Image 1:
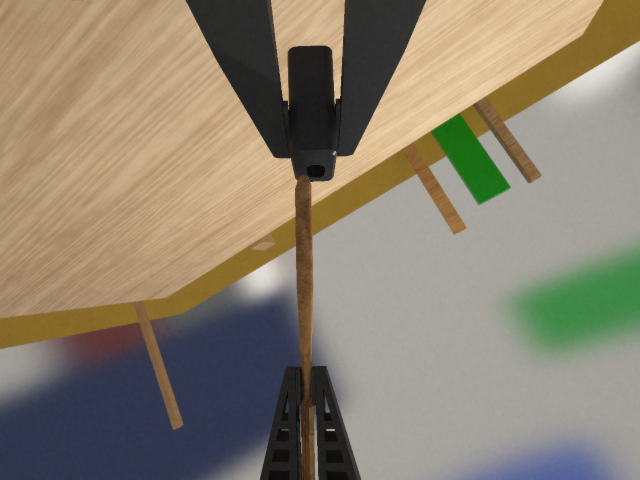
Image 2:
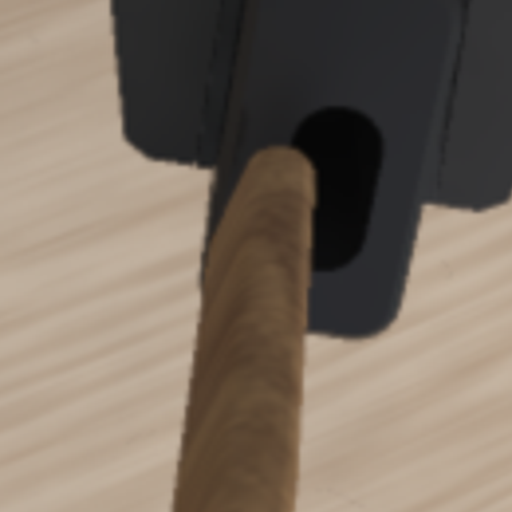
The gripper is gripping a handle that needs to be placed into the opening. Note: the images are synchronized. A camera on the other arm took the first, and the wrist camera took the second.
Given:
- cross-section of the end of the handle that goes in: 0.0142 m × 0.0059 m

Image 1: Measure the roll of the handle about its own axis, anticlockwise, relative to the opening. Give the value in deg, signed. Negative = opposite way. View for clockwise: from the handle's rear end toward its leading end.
-14
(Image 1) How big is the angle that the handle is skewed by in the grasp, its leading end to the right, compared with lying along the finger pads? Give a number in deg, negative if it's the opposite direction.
2
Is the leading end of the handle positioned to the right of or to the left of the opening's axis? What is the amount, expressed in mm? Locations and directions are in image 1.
Left, 6.0 mm
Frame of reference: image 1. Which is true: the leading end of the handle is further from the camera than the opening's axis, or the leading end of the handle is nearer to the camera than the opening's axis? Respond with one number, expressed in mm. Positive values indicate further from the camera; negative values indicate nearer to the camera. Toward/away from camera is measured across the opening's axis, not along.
0.2
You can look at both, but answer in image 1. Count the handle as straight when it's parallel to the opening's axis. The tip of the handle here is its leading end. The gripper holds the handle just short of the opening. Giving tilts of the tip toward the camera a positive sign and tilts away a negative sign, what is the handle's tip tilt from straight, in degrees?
+2°
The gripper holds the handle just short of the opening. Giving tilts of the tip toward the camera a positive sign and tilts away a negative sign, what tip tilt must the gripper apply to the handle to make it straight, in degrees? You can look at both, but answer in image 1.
-2°
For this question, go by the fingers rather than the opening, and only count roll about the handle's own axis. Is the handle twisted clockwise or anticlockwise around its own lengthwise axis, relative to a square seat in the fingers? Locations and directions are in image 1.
Clockwise
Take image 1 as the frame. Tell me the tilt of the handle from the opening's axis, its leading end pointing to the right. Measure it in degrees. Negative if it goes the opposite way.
1
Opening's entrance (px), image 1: (315, 171)
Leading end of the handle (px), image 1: (302, 178)
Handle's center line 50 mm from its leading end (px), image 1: (304, 287)
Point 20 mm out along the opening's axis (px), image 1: (317, 214)
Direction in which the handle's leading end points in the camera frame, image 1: [-0.02, -1.00, 0.09]
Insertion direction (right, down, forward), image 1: [-0.04, -0.99, 0.13]
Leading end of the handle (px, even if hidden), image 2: (262, 194)
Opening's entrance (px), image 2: (328, 190)
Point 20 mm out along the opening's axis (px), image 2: (330, 295)
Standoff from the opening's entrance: 2.8 mm
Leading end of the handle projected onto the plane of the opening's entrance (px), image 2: (263, 181)
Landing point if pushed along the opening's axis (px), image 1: (302, 172)
